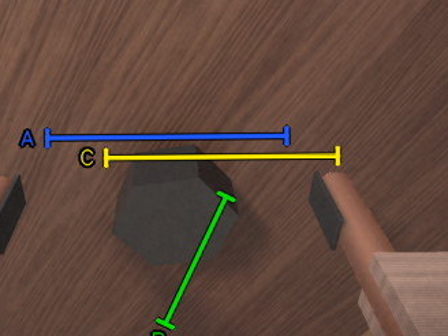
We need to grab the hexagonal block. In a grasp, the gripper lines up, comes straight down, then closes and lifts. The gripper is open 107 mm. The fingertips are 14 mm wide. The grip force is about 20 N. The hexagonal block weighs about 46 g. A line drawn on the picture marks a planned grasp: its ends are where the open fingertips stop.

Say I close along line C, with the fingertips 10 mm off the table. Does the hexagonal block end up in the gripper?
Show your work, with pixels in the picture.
Open fingertips: [106, 158] and [337, 155]
Way in: clear.
The fingers overlap it by 13 mm from their tips.
They only catch its edge, so the first finger pushes it aside.
Answer: No
